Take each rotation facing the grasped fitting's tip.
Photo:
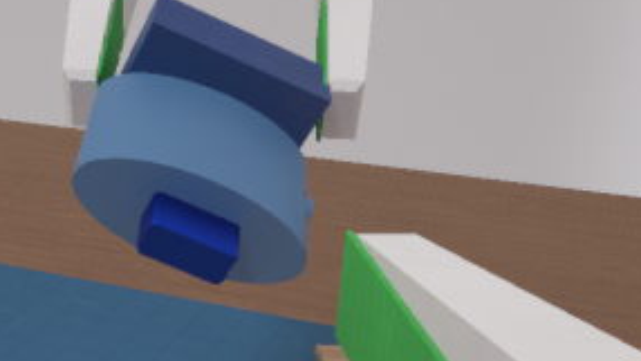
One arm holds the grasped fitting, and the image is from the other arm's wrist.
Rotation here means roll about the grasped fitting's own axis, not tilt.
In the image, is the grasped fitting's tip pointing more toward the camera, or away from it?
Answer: Toward

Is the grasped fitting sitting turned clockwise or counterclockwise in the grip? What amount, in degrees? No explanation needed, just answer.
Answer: Clockwise, 24°
